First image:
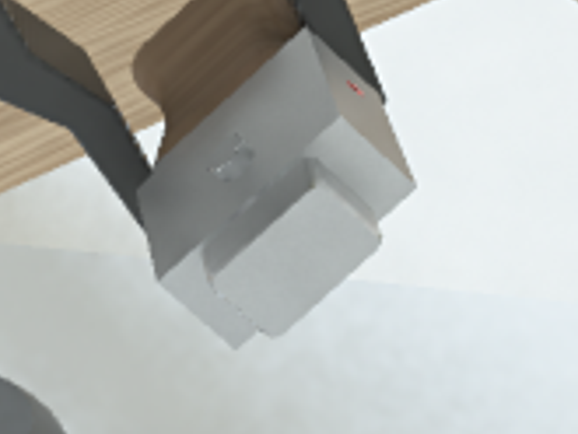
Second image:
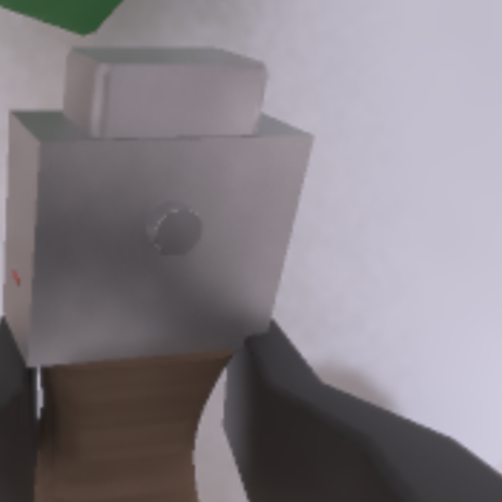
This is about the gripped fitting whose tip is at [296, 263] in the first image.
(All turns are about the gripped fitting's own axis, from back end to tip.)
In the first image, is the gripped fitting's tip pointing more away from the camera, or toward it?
Toward
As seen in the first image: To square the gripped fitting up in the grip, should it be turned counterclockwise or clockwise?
Clockwise
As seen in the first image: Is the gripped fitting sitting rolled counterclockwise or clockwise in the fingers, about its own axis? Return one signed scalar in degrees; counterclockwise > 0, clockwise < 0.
17
